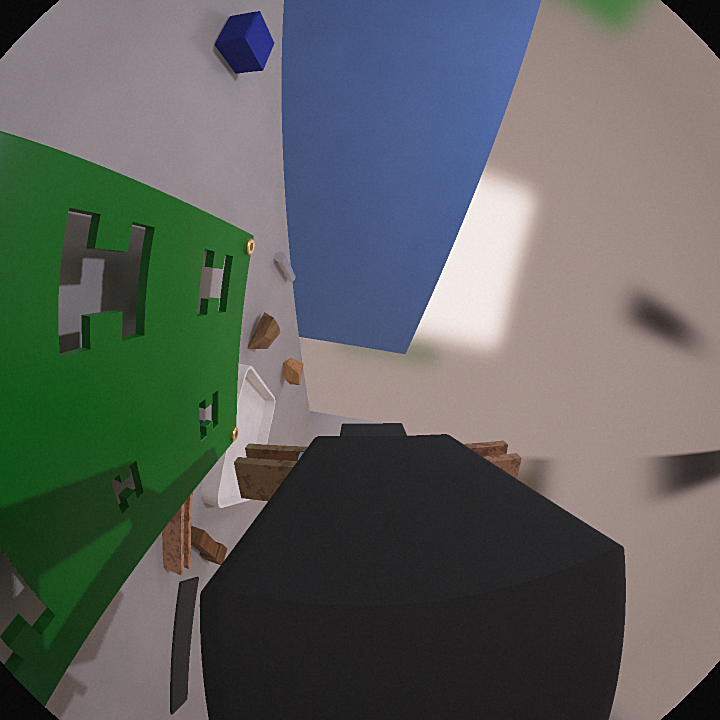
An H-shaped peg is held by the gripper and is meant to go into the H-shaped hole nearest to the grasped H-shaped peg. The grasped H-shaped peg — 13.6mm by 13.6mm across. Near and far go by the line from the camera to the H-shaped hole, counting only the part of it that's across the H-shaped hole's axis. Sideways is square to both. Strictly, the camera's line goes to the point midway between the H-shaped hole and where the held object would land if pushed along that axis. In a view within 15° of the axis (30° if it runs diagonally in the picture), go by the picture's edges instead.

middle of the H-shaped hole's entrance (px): (209, 415)
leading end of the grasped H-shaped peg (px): (244, 470)
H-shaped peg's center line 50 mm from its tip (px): (398, 475)
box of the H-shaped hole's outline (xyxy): [199, 392, 218, 439]
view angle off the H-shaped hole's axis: 64°
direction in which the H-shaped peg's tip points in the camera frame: [-1.00, 0.00, 0.00]
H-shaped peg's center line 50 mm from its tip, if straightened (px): (395, 496)
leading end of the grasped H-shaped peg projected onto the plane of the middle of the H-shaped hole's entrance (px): (195, 456)

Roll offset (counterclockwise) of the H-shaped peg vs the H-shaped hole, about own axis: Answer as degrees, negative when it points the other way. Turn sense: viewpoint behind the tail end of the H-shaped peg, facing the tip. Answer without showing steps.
-3

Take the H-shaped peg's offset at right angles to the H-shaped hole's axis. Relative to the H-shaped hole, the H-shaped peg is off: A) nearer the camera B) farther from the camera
A

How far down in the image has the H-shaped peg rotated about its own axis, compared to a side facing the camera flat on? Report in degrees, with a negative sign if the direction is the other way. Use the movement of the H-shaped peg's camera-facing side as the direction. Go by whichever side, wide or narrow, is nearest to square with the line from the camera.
33

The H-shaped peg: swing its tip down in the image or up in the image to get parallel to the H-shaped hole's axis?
up

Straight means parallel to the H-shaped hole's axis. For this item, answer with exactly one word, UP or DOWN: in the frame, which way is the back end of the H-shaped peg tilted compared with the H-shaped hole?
UP

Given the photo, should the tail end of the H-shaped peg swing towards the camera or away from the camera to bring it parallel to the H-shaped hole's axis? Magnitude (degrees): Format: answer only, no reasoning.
away, 5°

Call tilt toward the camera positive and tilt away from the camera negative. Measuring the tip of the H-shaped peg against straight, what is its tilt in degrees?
-5°
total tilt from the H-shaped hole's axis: 9°
